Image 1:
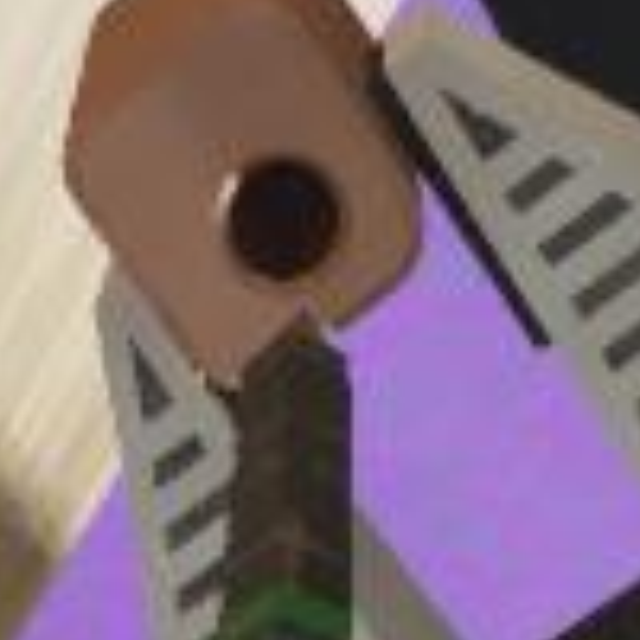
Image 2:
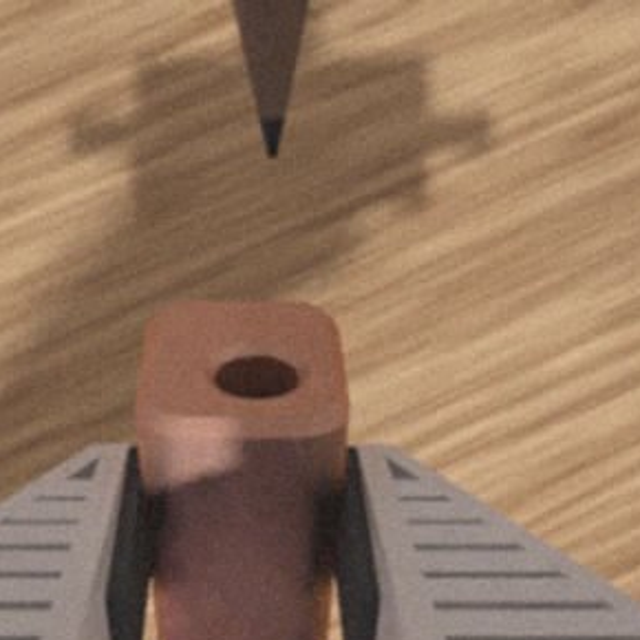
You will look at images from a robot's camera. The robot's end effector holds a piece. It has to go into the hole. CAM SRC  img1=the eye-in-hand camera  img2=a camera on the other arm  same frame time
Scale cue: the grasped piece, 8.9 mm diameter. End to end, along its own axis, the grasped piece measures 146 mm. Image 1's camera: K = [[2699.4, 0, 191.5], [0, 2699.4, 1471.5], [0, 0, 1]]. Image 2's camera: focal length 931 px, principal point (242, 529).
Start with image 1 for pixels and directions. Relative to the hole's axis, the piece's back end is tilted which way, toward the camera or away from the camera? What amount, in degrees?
Away, 1.7°
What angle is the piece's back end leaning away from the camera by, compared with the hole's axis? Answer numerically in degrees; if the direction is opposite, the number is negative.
1.7
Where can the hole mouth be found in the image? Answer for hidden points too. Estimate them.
(282, 225)
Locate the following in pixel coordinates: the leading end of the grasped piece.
(301, 314)
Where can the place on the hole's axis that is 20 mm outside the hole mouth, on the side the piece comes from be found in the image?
(282, 300)
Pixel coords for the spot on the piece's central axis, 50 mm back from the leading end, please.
(288, 591)
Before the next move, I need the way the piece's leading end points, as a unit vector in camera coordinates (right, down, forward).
[0.05, -0.67, 0.74]
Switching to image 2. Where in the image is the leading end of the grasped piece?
(272, 157)
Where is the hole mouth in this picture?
(256, 369)
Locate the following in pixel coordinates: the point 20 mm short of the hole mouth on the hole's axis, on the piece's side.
(258, 193)
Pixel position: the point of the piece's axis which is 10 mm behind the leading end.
(271, 40)
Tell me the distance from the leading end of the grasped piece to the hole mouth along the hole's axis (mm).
23.7 mm
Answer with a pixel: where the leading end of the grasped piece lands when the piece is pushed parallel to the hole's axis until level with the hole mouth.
(267, 373)
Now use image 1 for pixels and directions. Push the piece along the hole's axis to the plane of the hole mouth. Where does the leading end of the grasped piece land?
(300, 223)
